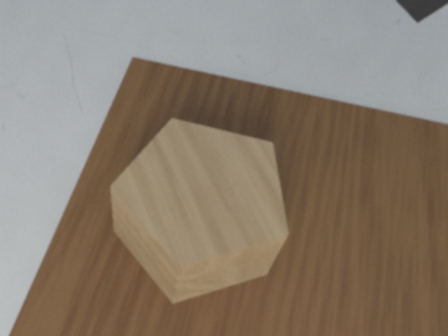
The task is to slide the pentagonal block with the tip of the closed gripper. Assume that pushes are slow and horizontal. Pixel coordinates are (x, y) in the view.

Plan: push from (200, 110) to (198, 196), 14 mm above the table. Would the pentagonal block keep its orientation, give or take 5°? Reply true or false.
true
